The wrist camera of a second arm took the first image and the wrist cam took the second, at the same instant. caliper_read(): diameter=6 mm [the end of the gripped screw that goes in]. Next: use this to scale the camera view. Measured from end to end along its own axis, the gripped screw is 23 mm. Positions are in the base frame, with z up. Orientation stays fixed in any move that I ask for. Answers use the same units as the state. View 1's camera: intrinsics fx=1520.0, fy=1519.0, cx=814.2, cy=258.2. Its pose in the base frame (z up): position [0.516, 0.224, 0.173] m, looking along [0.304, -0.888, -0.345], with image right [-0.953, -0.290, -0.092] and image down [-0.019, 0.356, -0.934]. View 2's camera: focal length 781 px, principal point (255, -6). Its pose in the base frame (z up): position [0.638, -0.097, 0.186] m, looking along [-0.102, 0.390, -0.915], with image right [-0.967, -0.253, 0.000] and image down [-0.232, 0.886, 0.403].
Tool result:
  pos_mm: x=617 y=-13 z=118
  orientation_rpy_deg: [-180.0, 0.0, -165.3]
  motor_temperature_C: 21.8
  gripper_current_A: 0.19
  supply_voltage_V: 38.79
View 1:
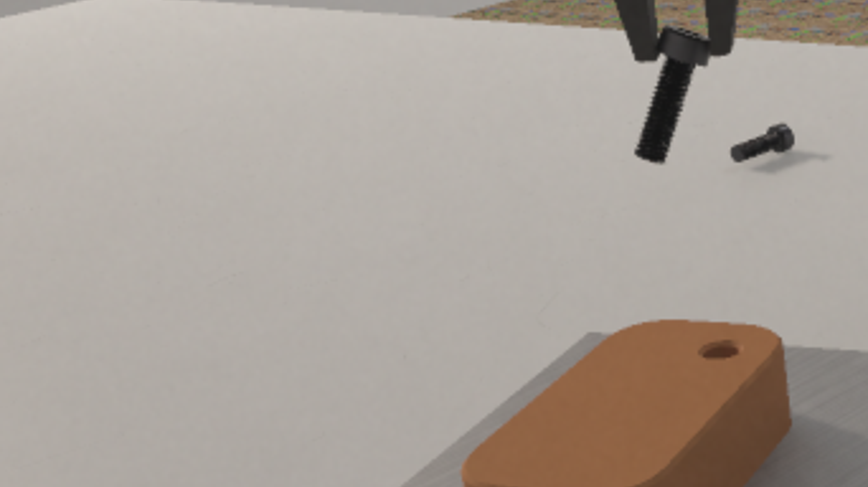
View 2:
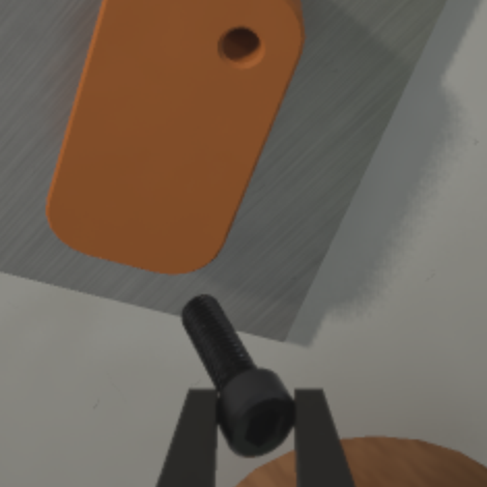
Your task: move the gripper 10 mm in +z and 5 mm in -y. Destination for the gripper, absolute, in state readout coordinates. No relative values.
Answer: x=617 y=-18 z=128
